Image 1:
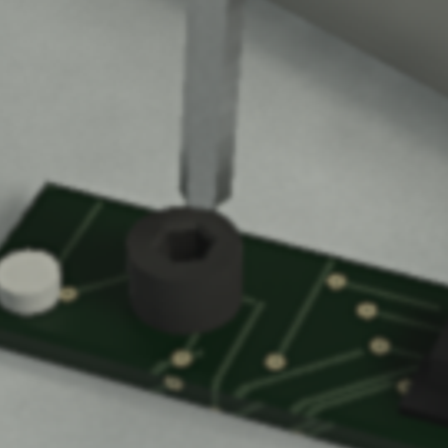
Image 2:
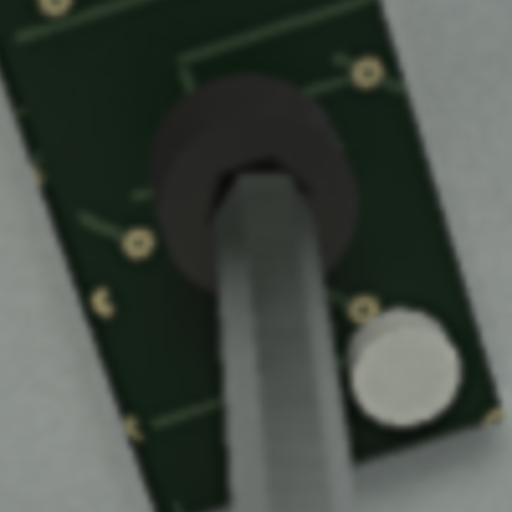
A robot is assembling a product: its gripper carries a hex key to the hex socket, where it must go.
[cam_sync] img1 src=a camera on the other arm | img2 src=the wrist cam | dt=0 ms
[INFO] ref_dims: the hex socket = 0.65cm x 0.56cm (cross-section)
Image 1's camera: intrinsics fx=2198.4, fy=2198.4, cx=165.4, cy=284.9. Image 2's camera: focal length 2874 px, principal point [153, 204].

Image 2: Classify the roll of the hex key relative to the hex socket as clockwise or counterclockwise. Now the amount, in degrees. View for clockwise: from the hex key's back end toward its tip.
clockwise, 17°

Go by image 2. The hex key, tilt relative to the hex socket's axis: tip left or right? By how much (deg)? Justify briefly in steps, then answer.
Tip at [263, 212]
30 mm back along its center line: [283, 403]
If it were straight, that would be at [332, 413]
The difference has a component of 42.9 px left
At about 18.63 px/mm, that's 42.9 / 18.63 = 2.3 mm
Its back end leans asin(2.3 / 30) = 4° that way, so its tip points right
Answer: right, 4°

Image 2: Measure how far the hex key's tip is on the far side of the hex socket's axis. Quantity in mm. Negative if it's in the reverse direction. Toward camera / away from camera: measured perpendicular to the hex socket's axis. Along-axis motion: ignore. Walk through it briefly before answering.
Image 2: tip at [263, 212], hex socket at [258, 208]
Image 1: tip at [204, 196], hex socket at [184, 242]
Let g be the gap along the axis, d the offset away from image 2's camera, and s the offset to the right in image 2
s ≈ 0.2 mm
In image 2 it looks 0.3 mm out along the axis: 0.38 g + 0.93 d = 0.3
In image 1 it looks 5.1 mm out along the axis: 0.75 g + 0.27 d - 0.6 s = 5.1
Solving: g = 8.0 mm, d = -3.0 mm
Answer: -3.0

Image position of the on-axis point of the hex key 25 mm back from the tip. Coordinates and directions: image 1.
[215, 7]

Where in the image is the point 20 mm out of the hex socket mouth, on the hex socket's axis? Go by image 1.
[177, 105]

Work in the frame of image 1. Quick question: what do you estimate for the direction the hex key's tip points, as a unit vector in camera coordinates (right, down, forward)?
[-0.03, 0.77, 0.64]

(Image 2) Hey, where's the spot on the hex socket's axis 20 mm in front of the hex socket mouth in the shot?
[299, 328]

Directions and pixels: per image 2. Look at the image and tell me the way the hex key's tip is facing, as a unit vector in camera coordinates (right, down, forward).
[0.00, -0.34, 0.94]

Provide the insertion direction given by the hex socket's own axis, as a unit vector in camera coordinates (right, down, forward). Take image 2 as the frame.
[-0.09, -0.36, 0.93]

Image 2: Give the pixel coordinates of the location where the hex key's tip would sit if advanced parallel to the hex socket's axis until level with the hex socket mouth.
[248, 169]

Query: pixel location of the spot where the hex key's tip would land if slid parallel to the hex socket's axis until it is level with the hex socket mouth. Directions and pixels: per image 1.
[206, 249]

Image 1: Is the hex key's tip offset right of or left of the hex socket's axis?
right
